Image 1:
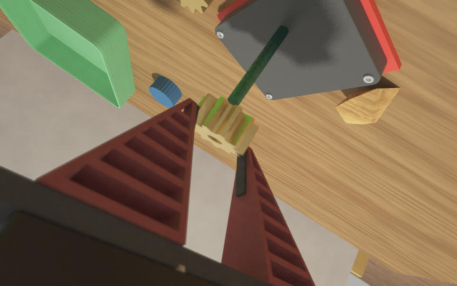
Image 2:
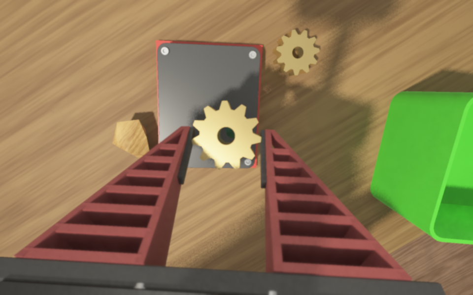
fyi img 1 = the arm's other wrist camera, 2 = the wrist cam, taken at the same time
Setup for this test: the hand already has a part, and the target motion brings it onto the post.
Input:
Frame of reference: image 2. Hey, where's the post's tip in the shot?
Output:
x=232, y=132

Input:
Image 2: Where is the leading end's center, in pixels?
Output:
x=228, y=134

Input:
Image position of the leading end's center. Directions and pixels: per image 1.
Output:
x=230, y=113

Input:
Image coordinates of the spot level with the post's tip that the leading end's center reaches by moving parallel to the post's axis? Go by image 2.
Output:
x=227, y=132

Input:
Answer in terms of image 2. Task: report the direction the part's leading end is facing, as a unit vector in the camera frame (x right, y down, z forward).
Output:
[0.04, -0.10, 0.99]

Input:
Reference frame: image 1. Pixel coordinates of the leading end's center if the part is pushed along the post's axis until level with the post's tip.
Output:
x=236, y=105

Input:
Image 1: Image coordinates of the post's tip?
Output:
x=232, y=102

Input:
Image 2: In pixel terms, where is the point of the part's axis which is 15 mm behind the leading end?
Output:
x=226, y=135

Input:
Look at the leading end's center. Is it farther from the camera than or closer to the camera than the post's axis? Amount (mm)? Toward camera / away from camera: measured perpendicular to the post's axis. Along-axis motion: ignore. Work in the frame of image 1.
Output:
Farther, 0.8 mm

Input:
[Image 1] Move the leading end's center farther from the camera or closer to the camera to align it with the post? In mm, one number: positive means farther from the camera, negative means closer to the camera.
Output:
-0.8

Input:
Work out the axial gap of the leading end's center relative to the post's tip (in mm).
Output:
5.3 mm

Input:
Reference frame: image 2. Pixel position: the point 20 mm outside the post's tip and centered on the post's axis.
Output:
x=235, y=139

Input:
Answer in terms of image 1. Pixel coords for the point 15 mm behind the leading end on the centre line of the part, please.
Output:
x=214, y=139

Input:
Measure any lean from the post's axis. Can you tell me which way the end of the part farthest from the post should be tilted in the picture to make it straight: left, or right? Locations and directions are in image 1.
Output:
Left

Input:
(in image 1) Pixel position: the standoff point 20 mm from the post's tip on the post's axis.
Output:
x=210, y=133

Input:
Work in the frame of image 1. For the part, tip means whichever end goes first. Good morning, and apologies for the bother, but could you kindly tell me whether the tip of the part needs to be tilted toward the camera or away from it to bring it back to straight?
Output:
Away

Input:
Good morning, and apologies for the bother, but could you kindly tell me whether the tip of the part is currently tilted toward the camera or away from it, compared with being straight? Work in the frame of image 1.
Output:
Toward

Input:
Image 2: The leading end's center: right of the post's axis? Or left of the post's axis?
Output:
Left

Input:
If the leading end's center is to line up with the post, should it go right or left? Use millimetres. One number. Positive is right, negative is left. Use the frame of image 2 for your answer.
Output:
2.4
